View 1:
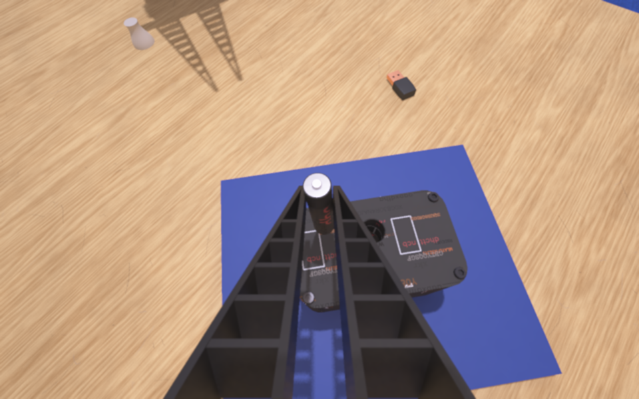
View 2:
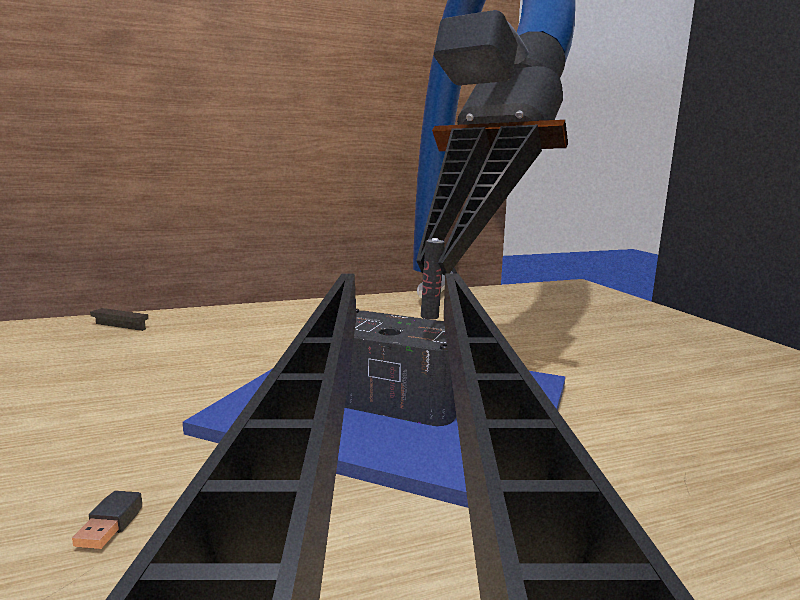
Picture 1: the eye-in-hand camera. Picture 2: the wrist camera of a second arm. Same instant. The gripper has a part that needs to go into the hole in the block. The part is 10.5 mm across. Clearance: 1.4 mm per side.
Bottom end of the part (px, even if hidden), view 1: [324, 224]
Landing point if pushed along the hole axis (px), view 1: [324, 232]
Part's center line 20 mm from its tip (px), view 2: [432, 283]
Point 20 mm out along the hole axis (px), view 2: [390, 299]
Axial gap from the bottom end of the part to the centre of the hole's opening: 13.3 mm
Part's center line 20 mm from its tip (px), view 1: [321, 209]
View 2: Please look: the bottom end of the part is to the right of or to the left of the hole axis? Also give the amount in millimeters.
Right, 23.1 mm
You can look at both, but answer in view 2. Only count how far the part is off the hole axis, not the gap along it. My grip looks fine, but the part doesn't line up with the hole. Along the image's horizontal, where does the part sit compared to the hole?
To the right of it.
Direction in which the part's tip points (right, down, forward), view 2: [-0.06, 0.96, 0.28]
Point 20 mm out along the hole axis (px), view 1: [378, 217]
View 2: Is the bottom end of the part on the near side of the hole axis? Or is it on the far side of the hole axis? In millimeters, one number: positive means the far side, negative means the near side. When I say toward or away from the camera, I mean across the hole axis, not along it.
-11.9
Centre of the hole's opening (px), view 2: [389, 331]
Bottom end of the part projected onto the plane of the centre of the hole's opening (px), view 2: [428, 339]
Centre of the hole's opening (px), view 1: [372, 230]
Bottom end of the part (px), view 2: [429, 317]
